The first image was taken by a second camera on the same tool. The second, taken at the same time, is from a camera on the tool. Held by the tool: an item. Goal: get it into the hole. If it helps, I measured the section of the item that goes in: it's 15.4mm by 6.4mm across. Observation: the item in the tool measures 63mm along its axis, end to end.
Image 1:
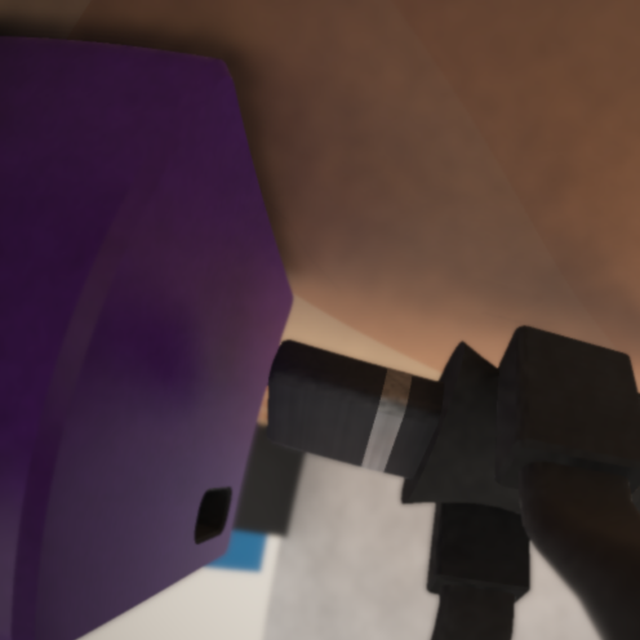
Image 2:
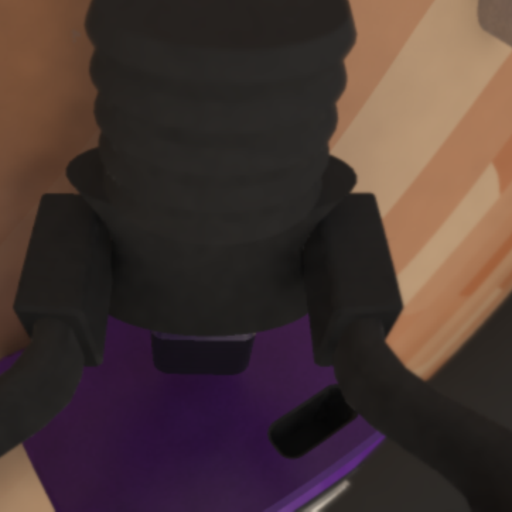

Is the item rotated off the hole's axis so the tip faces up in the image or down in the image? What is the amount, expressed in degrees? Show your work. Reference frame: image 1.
Tip at (274, 392)
20 mm back along its center line: (430, 435)
If it were straight, that would be at (431, 434)
The difference has a component of 0.3 px up in the image
At about 7.97 px/mm, that's 0.3 / 7.97 = 0.0 mm
Its back end leans asin(0.0 / 20) = 0° that way
So: 0°
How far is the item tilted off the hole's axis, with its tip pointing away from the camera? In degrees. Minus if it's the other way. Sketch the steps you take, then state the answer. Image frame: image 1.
If it were straight, the item would be seen about 78° from end-on
It's seen about 80° from end-on
Its back end leans 80 - 78 = 2° away from the camera, so its tip points toward the camera
So: -2
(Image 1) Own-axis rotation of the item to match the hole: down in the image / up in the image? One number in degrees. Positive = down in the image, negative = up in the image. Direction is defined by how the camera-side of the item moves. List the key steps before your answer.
Across its tip, its midline runs from (267, 411) to (282, 374)
Matched to the hole, that would run from (268, 416) to (281, 368)
So it's rolled about 32° up in the image
So: 32
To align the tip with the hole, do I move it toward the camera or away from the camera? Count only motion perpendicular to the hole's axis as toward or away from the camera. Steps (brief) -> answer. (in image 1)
Image 1: tip at (274, 392), hole at (214, 513)
Image 2: tip at (200, 358), hole at (315, 420)
Let g be the gap along the axis, d the offset away from image 1's camera, and s the offset downward in image 1
s ≈ -17.7 mm
In image 1 it looks 2.9 mm out along the axis: 0.97 g + 0.25 d + 0.03 s = 2.9
In image 2 it looks 0.3 mm out along the axis: 0.35 g + 0.83 d - 0.43 s = 0.3
Solving: g = 6.5 mm, d = -11.6 mm
So: away
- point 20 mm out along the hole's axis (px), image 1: (349, 552)
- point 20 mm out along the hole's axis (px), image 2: (340, 375)
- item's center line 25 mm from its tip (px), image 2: (206, 273)
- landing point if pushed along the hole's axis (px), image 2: (200, 373)
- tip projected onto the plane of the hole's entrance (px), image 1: (225, 377)
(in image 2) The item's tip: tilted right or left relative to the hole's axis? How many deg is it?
left, 1°
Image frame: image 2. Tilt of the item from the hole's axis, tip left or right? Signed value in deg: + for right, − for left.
-1
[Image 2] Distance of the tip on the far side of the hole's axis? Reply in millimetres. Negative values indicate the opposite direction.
4.3
